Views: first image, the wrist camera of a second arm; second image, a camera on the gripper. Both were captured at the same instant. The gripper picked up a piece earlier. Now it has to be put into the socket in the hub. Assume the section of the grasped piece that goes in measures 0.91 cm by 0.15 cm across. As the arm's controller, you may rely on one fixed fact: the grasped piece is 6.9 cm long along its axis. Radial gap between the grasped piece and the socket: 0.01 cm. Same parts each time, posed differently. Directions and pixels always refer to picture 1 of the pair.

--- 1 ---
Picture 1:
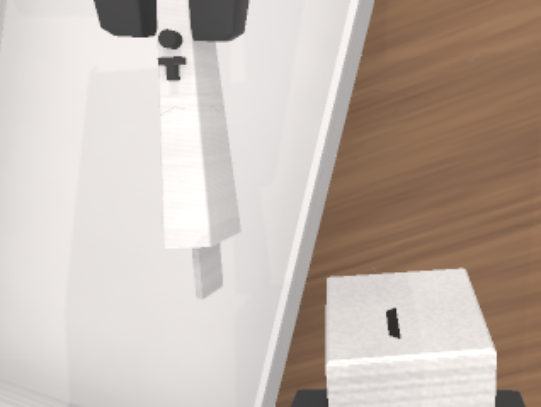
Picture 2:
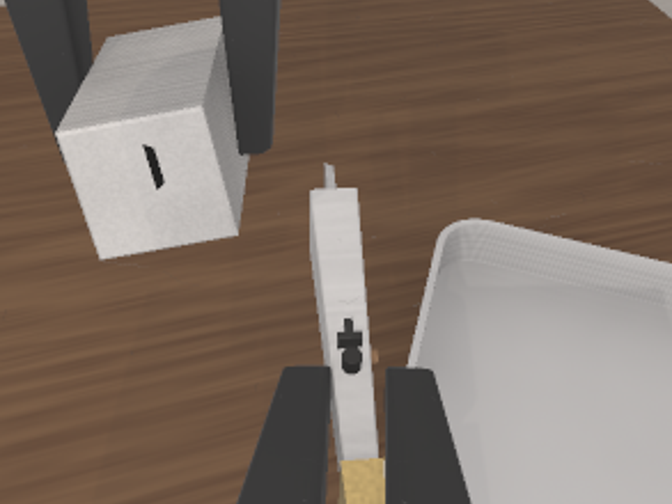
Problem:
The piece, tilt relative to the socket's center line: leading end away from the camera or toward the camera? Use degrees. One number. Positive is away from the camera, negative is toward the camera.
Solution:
-16.2
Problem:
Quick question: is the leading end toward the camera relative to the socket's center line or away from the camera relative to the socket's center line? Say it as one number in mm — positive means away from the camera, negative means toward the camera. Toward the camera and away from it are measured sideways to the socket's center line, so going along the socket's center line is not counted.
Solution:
+9.0

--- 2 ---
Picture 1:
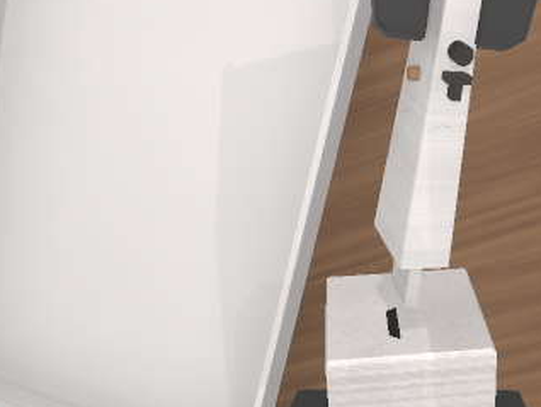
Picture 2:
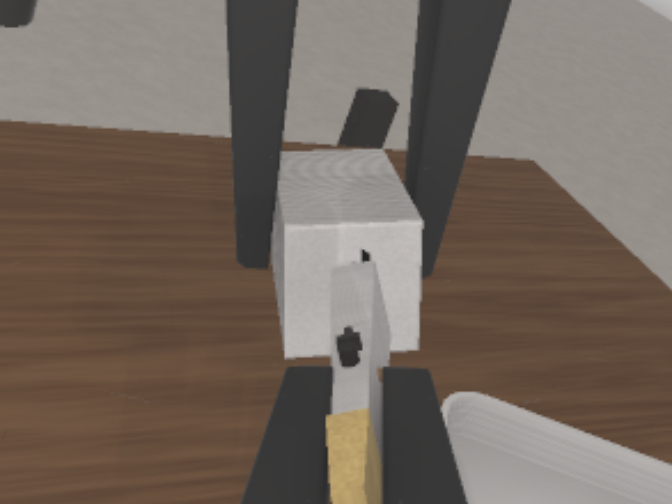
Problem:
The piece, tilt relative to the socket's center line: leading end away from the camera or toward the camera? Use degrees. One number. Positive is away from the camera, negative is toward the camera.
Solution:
+2.2
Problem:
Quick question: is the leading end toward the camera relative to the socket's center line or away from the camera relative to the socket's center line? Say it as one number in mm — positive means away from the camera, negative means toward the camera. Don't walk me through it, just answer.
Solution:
-0.4

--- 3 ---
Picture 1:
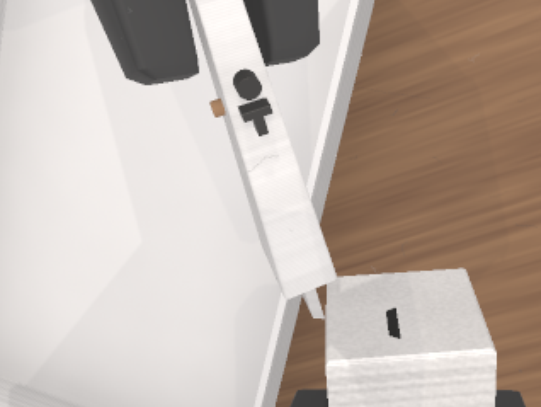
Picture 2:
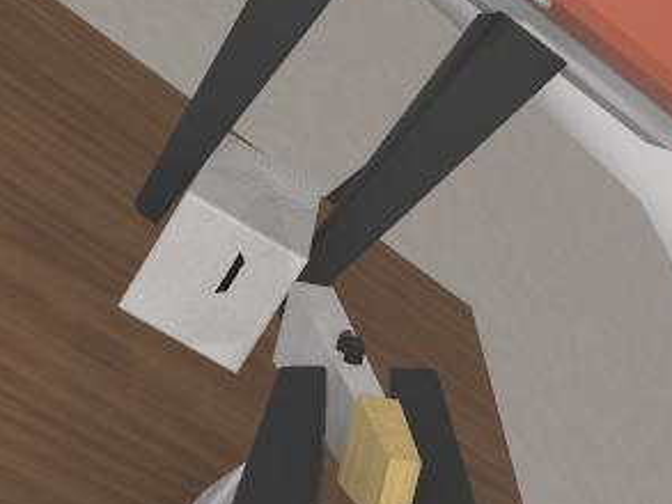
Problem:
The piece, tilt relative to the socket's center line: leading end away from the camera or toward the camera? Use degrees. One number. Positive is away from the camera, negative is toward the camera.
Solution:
+13.5
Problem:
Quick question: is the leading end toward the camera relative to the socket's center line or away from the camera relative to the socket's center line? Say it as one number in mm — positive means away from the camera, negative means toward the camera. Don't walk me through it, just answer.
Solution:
-3.2

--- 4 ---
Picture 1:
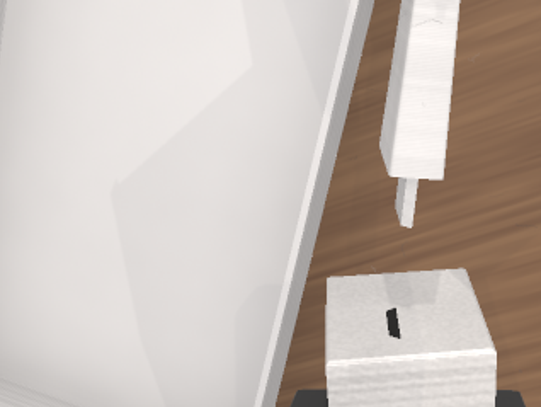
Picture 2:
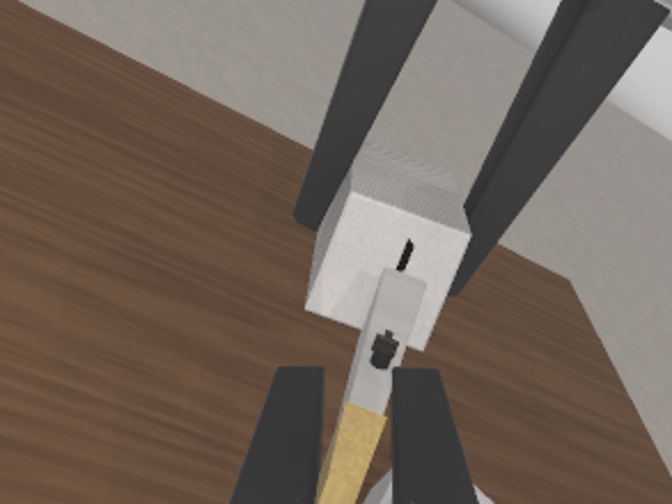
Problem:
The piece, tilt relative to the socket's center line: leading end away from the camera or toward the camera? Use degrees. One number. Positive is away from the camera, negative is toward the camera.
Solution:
-0.9
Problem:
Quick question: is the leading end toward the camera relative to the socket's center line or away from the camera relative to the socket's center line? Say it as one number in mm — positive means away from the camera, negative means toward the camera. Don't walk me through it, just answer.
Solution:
-0.3

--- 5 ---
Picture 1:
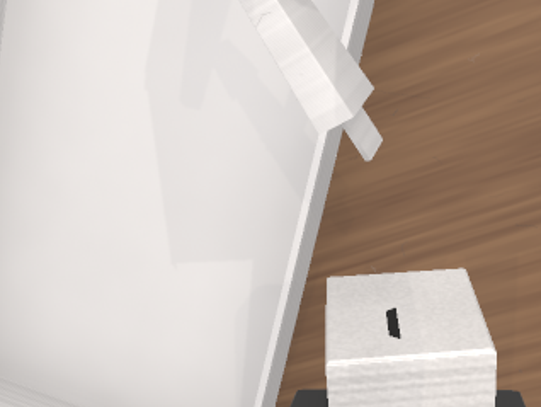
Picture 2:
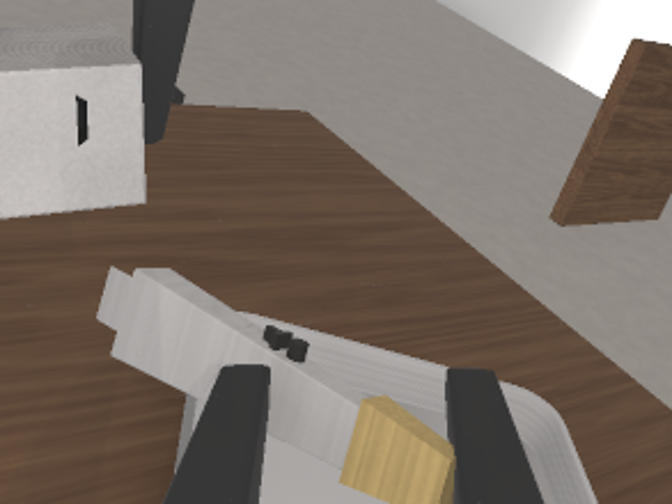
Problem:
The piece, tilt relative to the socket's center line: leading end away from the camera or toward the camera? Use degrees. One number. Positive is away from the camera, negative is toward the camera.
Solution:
-2.4
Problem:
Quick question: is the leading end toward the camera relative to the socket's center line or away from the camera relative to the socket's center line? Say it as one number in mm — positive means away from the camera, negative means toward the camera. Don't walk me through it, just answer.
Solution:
+23.7
